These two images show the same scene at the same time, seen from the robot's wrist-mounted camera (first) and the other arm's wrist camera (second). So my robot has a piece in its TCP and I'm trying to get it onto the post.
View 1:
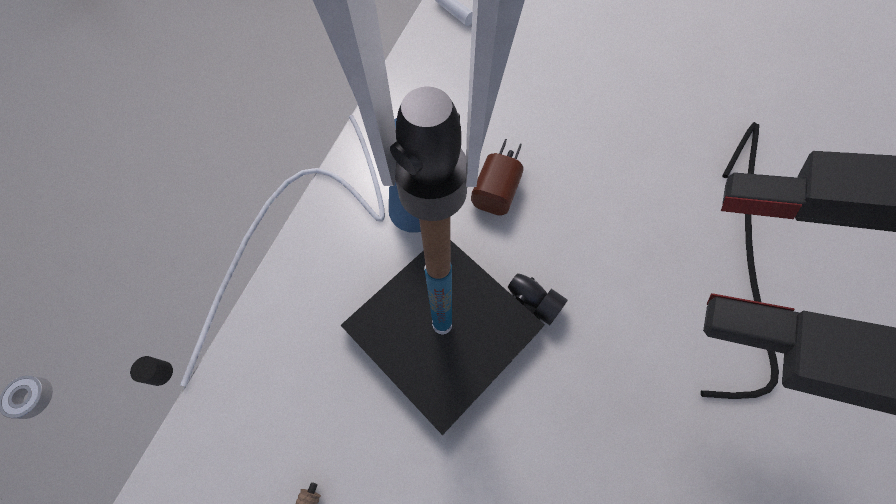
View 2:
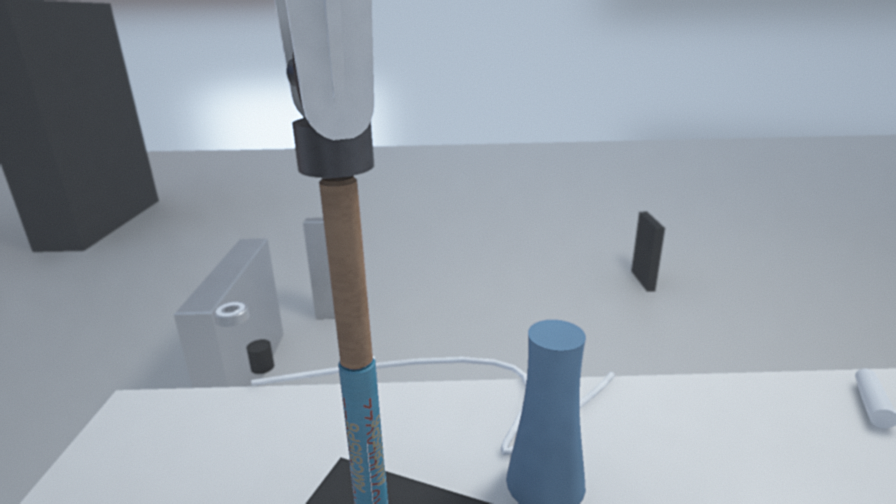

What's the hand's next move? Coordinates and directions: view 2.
It's lined up and straight, so guide it straight on.
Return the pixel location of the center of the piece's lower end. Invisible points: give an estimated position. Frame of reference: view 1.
(432, 191)
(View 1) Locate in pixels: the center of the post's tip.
(433, 195)
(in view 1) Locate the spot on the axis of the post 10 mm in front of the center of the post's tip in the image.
(431, 179)
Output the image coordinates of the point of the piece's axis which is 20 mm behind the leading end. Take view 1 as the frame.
(430, 154)
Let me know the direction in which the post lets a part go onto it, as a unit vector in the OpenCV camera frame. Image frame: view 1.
[0.01, 0.39, 0.92]
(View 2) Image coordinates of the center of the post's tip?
(337, 177)
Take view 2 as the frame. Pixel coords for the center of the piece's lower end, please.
(336, 168)
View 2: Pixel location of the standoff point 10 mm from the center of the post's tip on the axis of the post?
(334, 143)
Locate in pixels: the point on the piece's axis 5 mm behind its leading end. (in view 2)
(335, 151)
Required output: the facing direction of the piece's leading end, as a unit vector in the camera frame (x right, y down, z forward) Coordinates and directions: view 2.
[0.02, 0.92, 0.40]
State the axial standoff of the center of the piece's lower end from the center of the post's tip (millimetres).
3 mm
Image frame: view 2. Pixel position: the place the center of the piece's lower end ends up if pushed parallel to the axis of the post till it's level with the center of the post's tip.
(337, 177)
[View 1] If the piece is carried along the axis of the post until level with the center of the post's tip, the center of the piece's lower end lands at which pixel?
(433, 195)
